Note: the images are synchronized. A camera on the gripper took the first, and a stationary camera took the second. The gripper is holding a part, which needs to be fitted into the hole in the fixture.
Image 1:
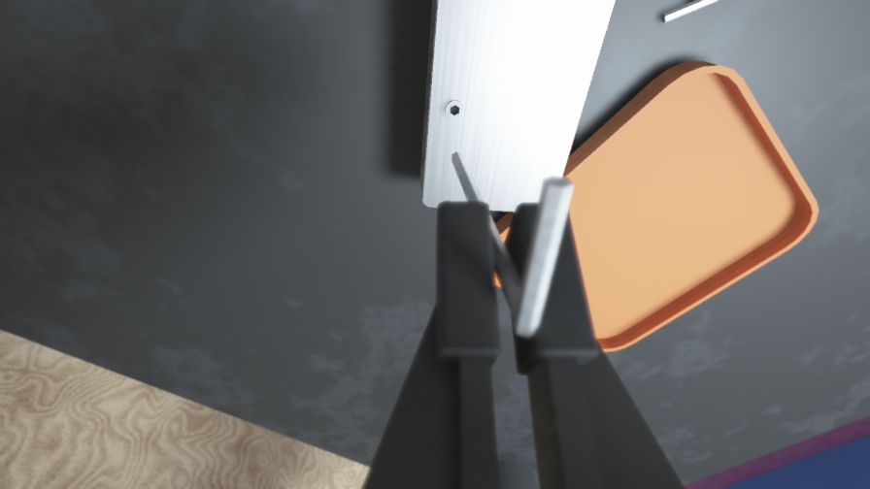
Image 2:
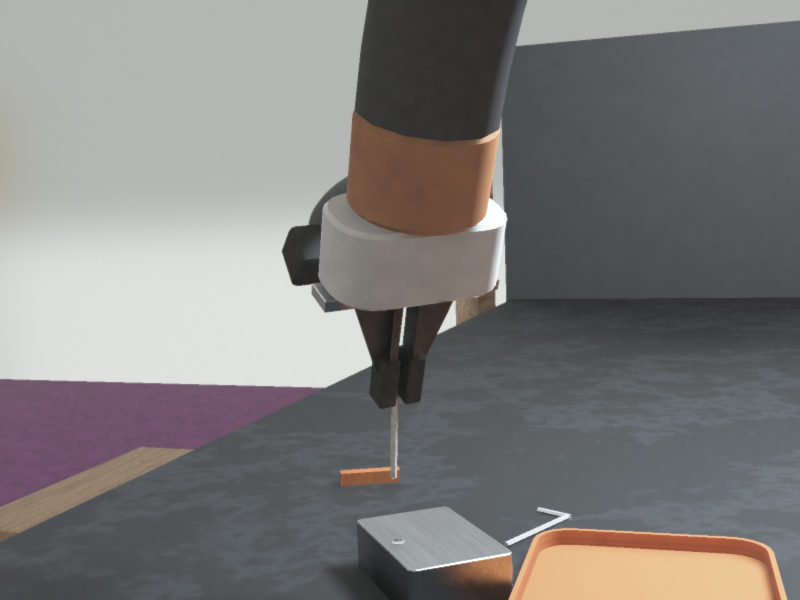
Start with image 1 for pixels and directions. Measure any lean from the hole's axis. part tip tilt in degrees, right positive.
-3
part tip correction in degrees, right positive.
3
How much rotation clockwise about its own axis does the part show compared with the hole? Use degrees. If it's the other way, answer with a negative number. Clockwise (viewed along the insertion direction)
-4
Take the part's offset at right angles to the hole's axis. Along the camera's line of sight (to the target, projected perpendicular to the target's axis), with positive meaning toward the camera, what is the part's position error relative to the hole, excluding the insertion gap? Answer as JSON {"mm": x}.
{"mm": -2.3}
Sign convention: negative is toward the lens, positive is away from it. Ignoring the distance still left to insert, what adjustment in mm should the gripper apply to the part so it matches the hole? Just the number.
-2.3
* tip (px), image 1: [456, 156]
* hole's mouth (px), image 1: [454, 110]
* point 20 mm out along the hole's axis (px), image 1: [461, 129]
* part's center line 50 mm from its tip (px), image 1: [504, 268]
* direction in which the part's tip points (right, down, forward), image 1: [-0.11, -0.57, 0.81]
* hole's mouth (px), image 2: [398, 539]
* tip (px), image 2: [393, 477]
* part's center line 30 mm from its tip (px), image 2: [394, 417]
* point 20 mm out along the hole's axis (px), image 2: [396, 501]
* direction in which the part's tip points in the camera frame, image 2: [-0.02, 1.00, 0.08]
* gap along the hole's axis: 33.4 mm
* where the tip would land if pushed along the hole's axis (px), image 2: [396, 542]
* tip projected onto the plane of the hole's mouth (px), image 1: [446, 120]
